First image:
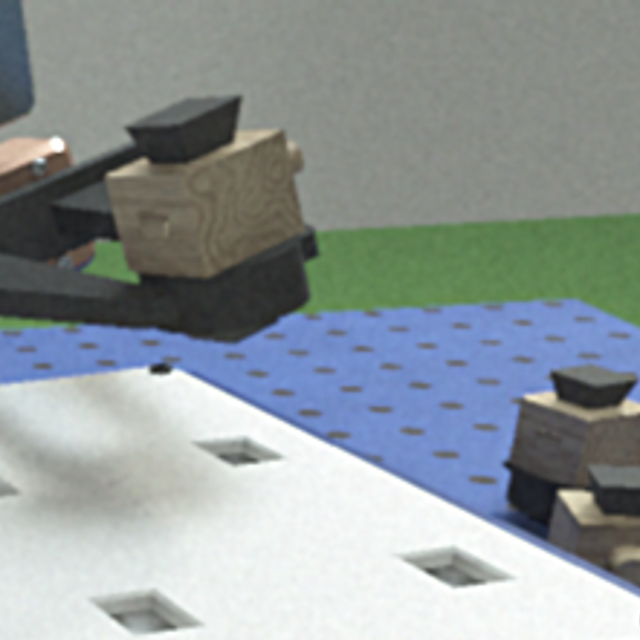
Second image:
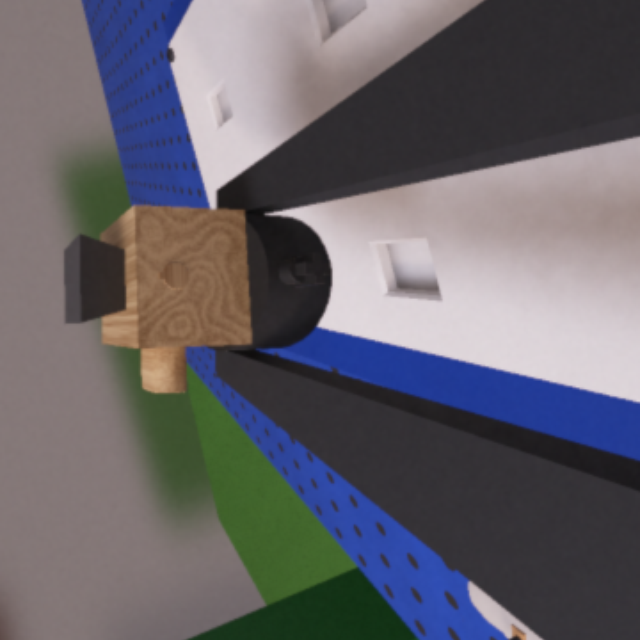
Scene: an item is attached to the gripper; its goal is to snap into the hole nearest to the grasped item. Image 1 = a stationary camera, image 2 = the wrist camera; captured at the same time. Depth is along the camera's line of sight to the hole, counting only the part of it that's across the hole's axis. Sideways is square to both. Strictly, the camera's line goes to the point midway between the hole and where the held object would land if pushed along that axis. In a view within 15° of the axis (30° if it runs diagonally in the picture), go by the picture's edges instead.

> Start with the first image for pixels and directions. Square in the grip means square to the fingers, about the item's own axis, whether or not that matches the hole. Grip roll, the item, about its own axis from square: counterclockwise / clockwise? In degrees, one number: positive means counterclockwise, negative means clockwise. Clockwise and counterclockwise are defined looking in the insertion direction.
6
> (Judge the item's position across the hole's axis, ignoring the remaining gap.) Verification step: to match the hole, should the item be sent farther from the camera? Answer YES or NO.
YES
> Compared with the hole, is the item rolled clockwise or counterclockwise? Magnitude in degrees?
6° counterclockwise
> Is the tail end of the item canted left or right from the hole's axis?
Left
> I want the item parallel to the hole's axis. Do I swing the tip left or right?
Left
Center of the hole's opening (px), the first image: (239, 450)
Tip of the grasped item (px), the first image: (233, 331)
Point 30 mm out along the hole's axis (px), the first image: (254, 327)
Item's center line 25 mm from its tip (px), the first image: (209, 228)
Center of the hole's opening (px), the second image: (402, 269)
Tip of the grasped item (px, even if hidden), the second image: (290, 282)
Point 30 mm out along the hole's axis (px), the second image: (294, 304)
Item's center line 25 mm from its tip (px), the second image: (192, 282)
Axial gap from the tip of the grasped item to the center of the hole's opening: 29.6 mm
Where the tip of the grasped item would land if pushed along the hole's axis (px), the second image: (398, 248)
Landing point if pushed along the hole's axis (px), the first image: (218, 452)
